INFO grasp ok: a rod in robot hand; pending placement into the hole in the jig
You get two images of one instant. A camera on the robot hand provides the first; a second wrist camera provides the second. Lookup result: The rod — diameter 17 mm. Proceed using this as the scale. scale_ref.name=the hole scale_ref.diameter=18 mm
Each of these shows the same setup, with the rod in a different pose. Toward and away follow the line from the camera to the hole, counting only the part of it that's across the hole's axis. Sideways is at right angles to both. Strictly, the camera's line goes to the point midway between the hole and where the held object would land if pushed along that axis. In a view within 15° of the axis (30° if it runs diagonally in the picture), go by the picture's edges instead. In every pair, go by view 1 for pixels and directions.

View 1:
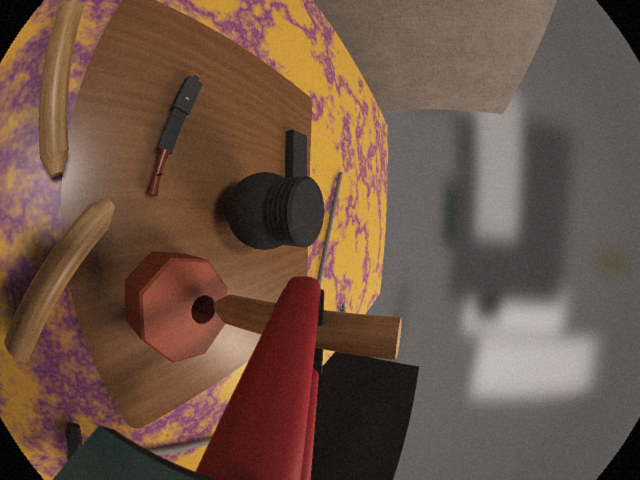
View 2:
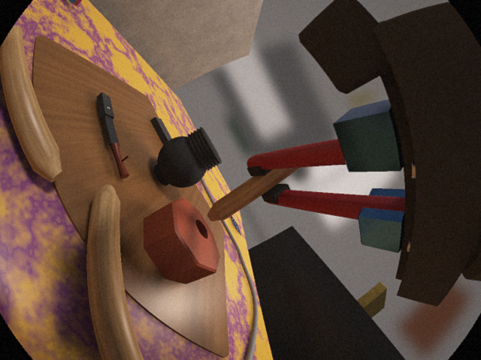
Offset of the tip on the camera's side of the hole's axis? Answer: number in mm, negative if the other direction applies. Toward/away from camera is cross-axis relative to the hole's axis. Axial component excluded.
-1

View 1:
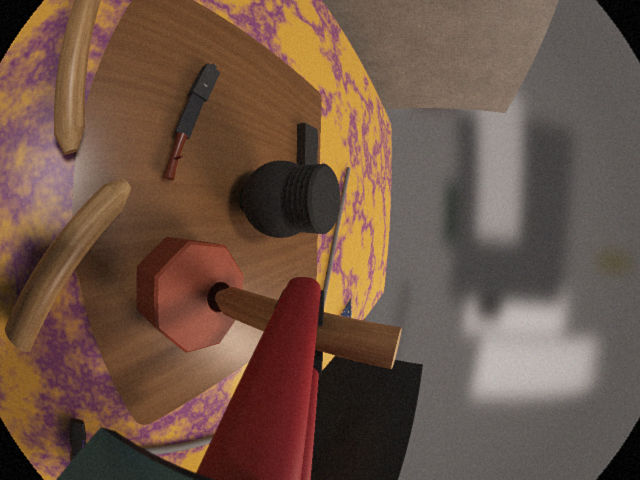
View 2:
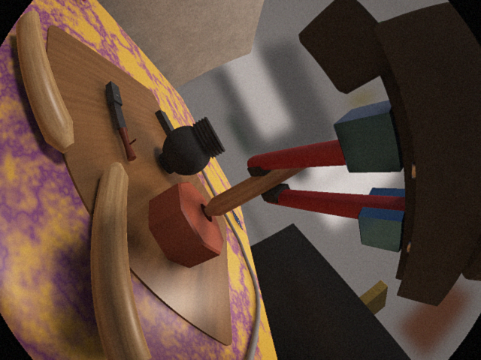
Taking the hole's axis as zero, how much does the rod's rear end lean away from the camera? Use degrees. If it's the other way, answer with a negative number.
0
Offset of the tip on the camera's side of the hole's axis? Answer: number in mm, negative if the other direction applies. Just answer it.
0

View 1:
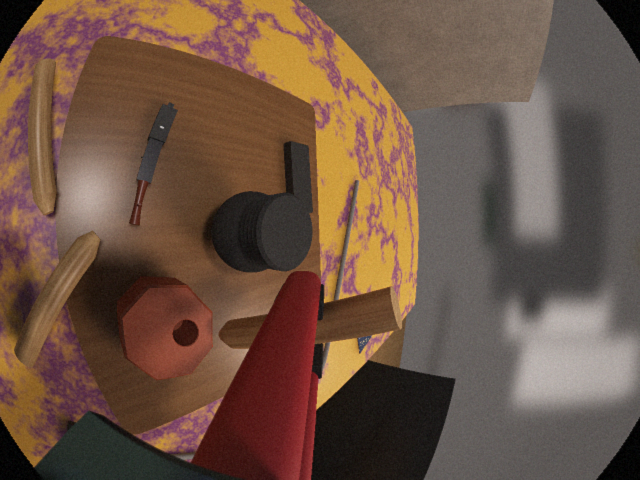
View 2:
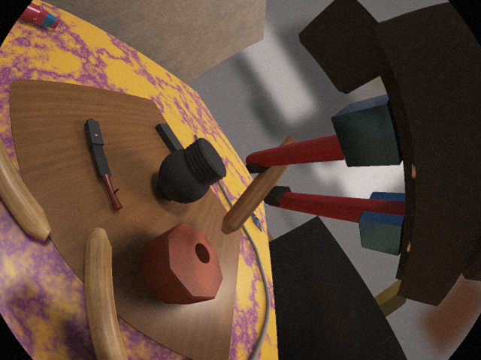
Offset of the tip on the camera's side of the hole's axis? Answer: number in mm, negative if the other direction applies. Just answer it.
-10

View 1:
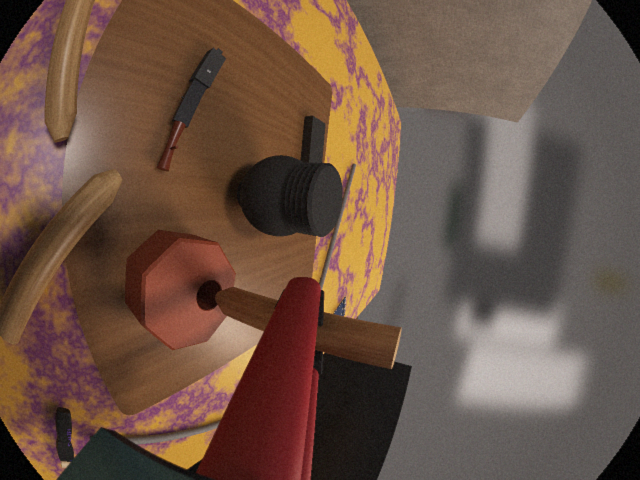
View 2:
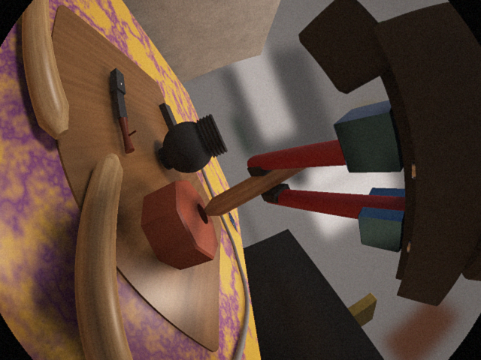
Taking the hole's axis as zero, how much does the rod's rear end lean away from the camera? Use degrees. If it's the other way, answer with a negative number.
-3
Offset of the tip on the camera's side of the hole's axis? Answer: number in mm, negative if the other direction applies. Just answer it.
-6

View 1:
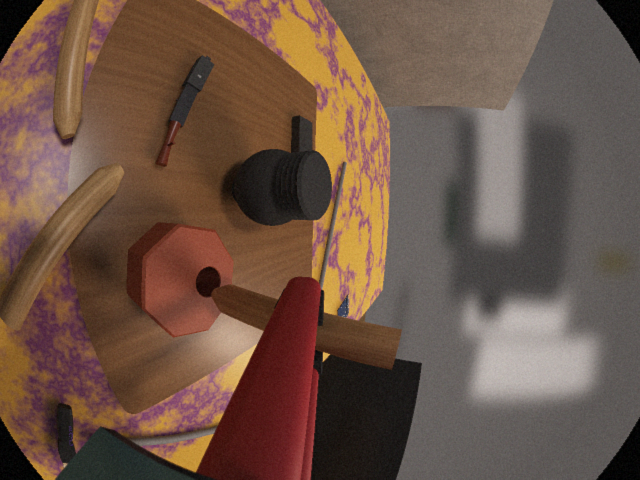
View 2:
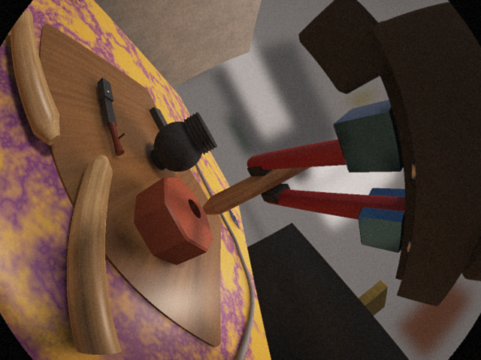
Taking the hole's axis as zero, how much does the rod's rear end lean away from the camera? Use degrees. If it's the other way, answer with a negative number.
4
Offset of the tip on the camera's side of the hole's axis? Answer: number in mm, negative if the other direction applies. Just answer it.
-3

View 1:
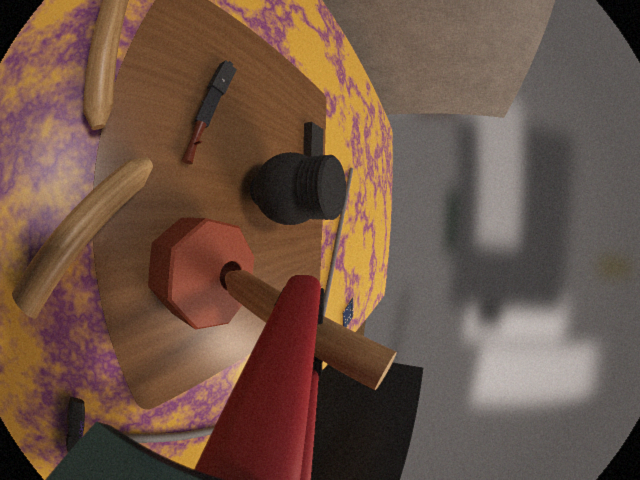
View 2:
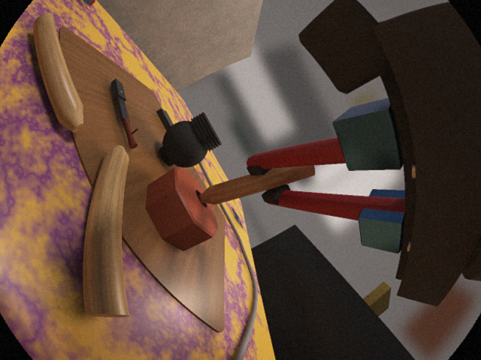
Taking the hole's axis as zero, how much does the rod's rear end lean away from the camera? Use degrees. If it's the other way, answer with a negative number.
-3
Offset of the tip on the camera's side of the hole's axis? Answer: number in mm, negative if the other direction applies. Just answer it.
2
